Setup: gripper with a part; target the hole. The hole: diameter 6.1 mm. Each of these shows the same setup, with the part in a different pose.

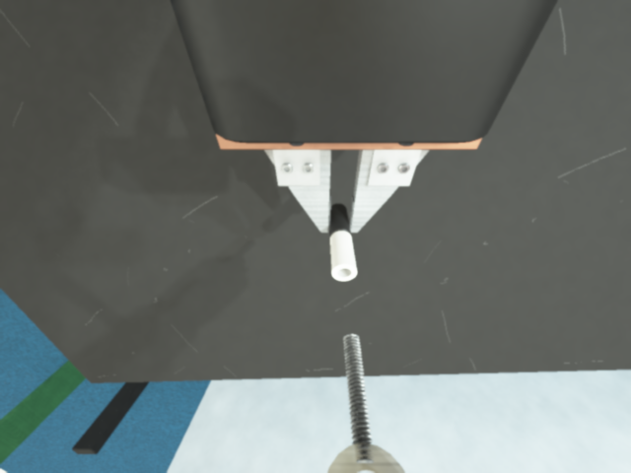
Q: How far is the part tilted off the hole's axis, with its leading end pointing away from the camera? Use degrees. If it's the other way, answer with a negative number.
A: 0
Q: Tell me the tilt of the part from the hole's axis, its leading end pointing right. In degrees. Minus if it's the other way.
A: 0

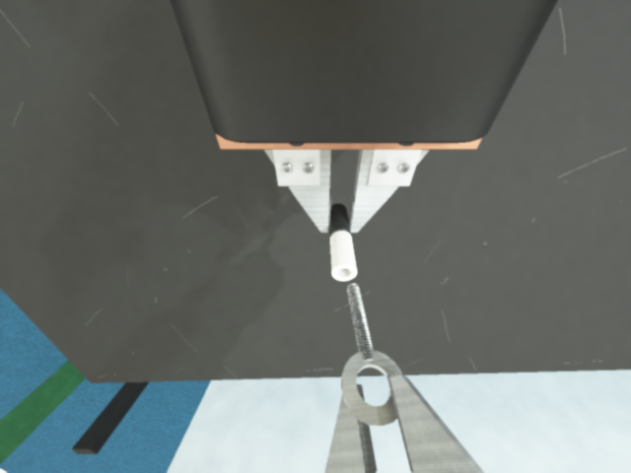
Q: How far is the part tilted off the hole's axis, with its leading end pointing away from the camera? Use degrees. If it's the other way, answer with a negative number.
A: -7
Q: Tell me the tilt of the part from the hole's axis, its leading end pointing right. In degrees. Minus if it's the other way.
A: -4

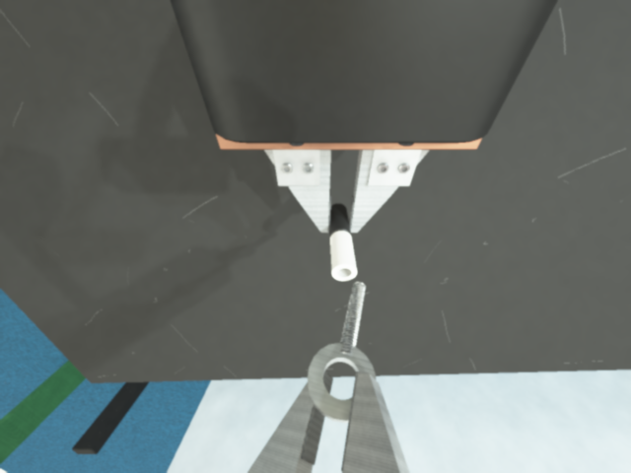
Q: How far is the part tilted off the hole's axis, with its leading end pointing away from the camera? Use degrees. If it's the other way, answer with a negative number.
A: 4
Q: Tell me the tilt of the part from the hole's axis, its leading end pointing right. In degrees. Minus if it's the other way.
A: 16

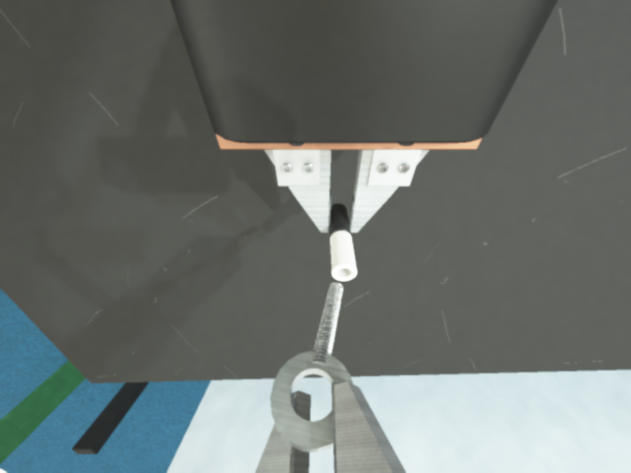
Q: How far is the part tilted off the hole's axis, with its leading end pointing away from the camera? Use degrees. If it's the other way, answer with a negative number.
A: 8
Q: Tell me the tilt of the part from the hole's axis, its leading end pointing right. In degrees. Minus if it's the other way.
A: 12

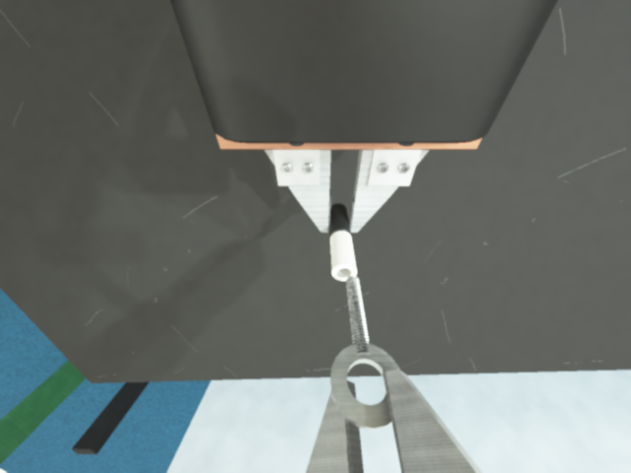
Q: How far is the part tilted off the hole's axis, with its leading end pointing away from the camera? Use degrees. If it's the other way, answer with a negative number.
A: 0
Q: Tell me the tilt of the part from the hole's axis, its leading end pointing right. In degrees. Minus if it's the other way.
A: 0
